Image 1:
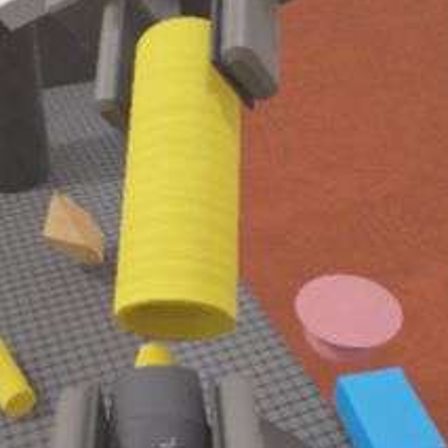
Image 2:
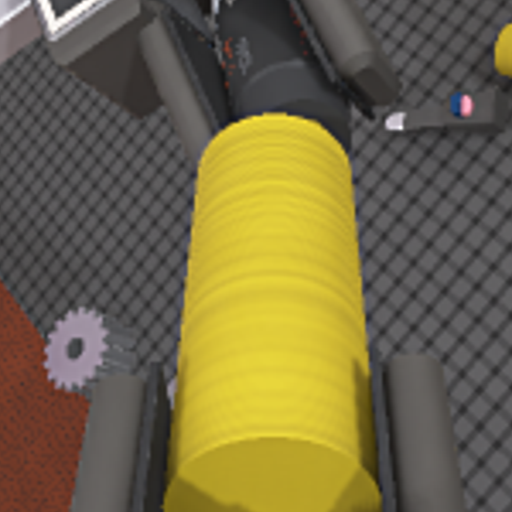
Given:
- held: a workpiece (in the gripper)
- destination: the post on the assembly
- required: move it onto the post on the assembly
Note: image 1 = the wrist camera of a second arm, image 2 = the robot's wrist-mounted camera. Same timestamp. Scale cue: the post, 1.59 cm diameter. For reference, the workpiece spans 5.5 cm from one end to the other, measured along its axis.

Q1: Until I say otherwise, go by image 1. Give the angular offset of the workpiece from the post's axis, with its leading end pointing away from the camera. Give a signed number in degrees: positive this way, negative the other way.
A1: 4
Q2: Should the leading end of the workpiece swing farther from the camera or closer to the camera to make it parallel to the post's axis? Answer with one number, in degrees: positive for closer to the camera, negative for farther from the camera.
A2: 4
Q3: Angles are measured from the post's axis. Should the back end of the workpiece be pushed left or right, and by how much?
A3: Left, 6°
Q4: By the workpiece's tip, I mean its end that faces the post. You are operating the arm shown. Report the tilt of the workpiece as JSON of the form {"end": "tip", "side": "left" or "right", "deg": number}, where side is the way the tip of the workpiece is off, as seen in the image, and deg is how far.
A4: {"end": "tip", "side": "left", "deg": 6}
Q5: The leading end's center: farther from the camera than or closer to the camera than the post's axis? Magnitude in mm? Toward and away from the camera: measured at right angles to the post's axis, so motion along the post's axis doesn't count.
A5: 3 mm closer
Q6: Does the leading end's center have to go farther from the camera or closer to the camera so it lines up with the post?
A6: farther
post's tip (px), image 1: (154, 348)
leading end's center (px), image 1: (174, 322)
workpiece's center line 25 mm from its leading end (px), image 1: (181, 190)
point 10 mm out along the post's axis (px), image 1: (151, 295)
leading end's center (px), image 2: (274, 179)
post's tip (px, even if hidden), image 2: (306, 165)
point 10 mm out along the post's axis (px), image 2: (318, 208)
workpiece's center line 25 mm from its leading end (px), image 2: (274, 302)
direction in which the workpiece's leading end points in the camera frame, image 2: [-0.02, -0.60, 0.80]
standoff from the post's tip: 3 mm
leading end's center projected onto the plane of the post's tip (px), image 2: (271, 166)
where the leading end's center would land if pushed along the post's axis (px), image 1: (175, 340)
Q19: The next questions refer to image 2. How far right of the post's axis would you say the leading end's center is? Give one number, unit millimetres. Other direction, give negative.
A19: -5
